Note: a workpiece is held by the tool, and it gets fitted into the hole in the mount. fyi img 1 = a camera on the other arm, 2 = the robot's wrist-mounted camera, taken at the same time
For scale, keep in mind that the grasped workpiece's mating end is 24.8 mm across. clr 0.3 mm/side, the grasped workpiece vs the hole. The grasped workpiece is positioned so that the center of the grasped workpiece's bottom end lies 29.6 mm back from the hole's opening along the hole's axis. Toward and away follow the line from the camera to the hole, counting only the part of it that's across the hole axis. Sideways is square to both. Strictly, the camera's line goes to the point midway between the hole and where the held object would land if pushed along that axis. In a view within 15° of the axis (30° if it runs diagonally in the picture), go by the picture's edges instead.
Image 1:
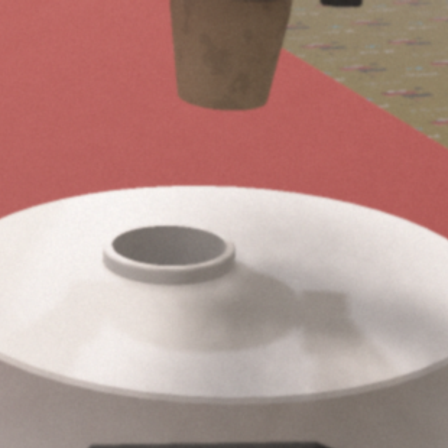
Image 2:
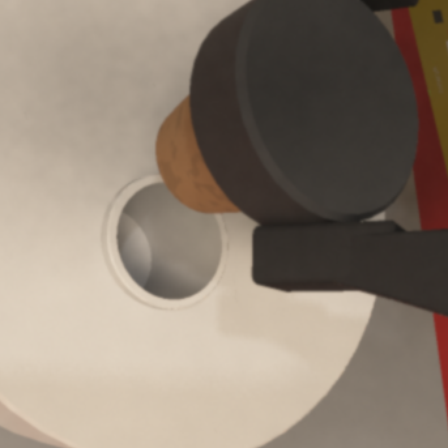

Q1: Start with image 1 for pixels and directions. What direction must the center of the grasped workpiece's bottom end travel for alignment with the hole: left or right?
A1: Left
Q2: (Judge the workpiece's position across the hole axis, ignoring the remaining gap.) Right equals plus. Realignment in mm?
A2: -10.6 mm
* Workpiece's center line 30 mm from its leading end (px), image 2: [312, 111]
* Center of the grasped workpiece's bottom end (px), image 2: [203, 159]
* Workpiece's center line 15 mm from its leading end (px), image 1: [228, 22]
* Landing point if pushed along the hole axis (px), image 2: [131, 187]
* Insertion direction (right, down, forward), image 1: [-0.02, 0.83, 0.55]
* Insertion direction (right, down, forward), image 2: [-0.61, 0.00, 0.79]
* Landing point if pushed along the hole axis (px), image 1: [217, 232]
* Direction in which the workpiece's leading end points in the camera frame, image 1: [-0.07, 0.81, 0.58]
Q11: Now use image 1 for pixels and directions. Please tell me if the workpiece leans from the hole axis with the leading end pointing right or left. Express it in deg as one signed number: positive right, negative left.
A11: -3
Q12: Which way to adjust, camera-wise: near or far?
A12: Near.
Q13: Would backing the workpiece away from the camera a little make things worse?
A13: Yes
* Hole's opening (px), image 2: [171, 241]
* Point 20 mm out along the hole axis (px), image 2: [220, 229]
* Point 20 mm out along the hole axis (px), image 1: [170, 153]
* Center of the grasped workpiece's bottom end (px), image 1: [222, 96]
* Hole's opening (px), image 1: [169, 245]
